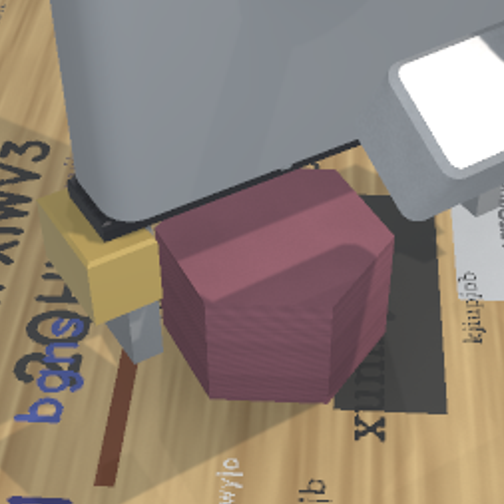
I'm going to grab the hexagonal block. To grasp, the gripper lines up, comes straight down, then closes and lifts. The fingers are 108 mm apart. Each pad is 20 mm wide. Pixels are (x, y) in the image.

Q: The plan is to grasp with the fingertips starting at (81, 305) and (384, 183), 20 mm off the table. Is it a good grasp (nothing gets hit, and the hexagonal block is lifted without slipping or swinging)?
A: Yes
